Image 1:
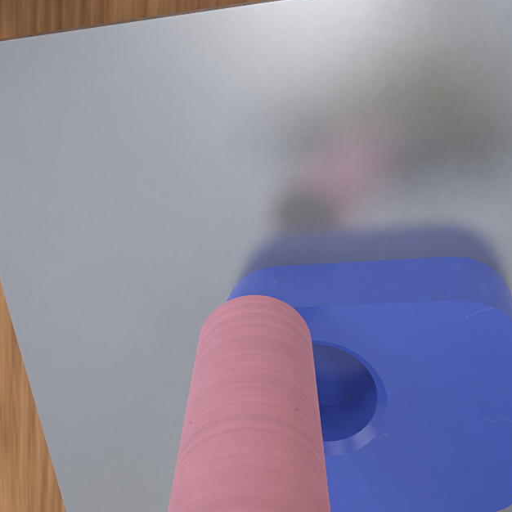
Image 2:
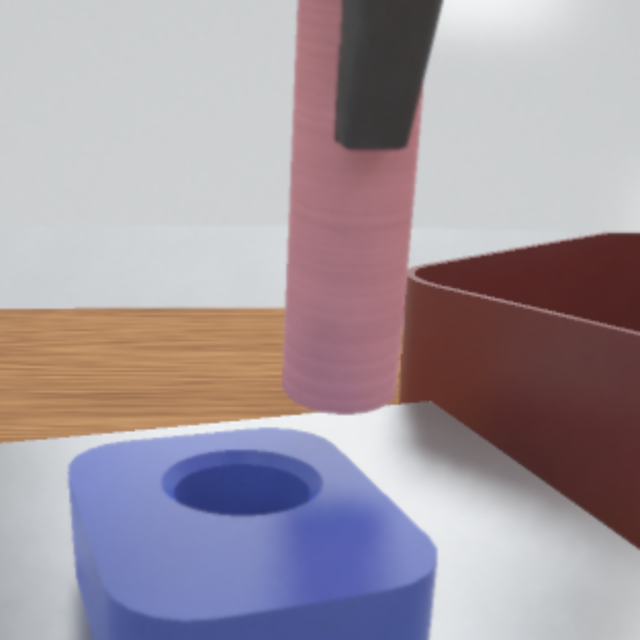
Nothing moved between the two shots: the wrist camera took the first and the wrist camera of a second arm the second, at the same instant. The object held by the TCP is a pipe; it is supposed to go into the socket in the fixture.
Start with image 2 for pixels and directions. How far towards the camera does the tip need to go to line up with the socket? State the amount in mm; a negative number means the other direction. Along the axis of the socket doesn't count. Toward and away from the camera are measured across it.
13.8

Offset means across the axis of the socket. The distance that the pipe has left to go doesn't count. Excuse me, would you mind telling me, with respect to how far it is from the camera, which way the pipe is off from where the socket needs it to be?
Too far from the camera

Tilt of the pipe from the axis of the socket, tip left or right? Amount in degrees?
left, 1 degree

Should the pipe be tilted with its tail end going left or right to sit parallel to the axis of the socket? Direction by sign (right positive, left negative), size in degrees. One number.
-1

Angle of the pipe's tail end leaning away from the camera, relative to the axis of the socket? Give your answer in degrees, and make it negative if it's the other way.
-11

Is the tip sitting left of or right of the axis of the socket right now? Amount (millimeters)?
right, 16.2 mm

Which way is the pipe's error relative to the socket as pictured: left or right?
Right
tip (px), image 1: x=255, y=345
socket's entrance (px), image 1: x=319, y=400
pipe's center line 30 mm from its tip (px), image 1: x=251, y=465
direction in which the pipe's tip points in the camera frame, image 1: [0.00, -0.34, 0.94]
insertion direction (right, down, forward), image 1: [0.19, -0.32, 0.93]
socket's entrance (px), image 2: x=242, y=480
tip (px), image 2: x=339, y=385
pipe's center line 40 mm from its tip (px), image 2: x=353, y=164
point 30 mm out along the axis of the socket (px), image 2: x=242, y=304
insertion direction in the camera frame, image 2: [-0.02, 0.96, 0.29]
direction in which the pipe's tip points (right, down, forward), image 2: [-0.04, 0.89, 0.46]
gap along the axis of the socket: 12.3 mm
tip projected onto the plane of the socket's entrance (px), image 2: x=336, y=450
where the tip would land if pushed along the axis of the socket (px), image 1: x=268, y=312
